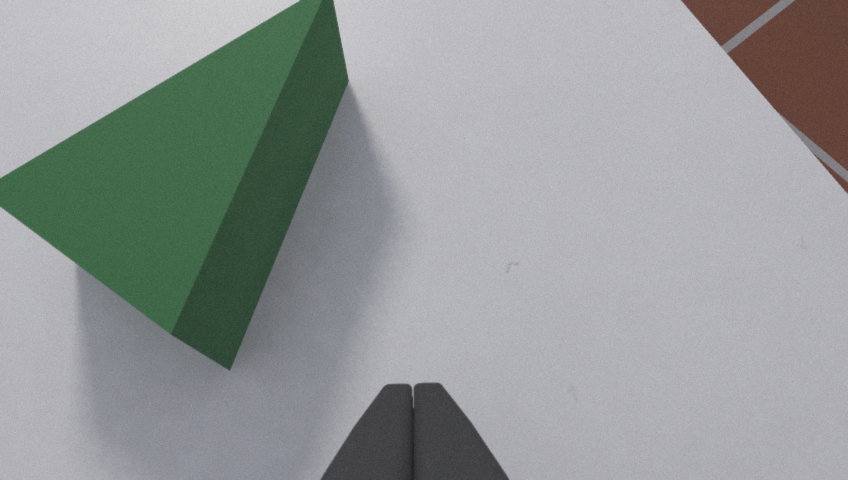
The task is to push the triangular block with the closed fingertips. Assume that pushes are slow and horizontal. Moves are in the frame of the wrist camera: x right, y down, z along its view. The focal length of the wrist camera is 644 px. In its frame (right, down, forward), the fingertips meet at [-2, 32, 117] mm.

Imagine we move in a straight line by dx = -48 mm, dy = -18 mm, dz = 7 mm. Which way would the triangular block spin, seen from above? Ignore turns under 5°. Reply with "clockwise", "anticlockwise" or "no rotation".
clockwise
